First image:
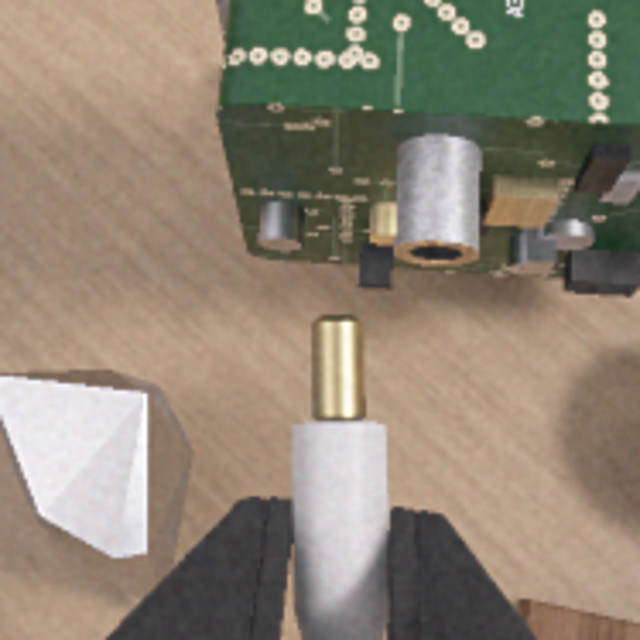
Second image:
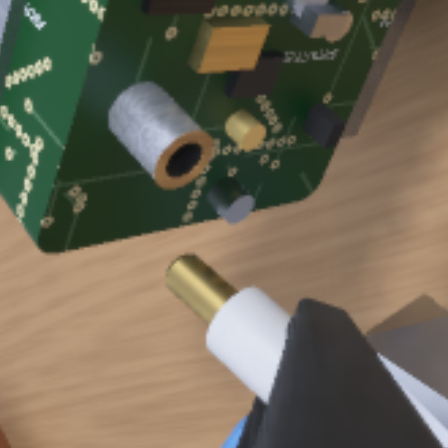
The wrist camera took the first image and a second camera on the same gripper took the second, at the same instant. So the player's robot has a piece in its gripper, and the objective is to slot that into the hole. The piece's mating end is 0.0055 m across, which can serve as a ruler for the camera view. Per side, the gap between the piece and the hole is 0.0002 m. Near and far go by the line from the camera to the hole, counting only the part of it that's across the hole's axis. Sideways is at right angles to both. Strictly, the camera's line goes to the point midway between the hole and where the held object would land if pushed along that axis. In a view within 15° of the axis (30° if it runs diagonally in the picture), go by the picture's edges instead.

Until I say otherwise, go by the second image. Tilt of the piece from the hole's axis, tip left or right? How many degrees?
7° left

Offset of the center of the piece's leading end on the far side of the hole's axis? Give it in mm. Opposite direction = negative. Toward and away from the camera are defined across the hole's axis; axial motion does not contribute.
5
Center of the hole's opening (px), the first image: [436, 253]
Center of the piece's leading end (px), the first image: [337, 317]
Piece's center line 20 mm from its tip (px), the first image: [340, 518]
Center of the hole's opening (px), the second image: [184, 160]
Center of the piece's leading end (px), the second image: [177, 267]
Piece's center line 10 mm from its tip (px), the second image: [229, 314]
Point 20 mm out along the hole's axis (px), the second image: [277, 258]
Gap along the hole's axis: 9 mm
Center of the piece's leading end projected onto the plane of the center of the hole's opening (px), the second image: [142, 225]
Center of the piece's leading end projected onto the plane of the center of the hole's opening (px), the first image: [341, 237]

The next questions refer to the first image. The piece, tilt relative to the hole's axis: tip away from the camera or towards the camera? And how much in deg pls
5° towards

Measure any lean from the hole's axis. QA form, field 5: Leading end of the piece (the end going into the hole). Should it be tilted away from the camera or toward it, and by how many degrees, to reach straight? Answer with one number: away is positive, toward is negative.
5°
